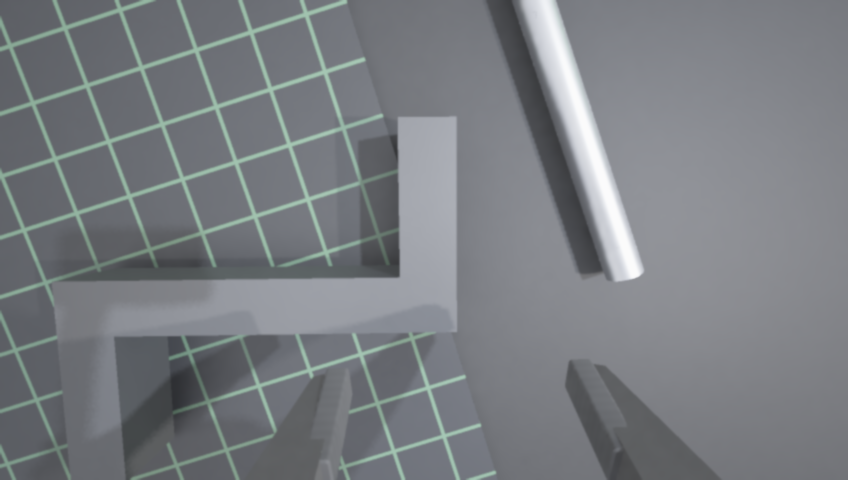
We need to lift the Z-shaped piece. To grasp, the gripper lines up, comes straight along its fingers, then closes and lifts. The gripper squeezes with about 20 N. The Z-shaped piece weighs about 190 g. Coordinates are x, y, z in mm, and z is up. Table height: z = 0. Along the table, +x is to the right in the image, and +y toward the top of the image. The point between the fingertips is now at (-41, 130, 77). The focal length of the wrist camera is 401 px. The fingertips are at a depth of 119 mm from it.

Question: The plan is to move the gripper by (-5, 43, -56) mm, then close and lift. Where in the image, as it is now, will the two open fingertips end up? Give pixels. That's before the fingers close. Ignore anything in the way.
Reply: (360, 225) and (510, 220)

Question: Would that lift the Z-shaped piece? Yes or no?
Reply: Yes
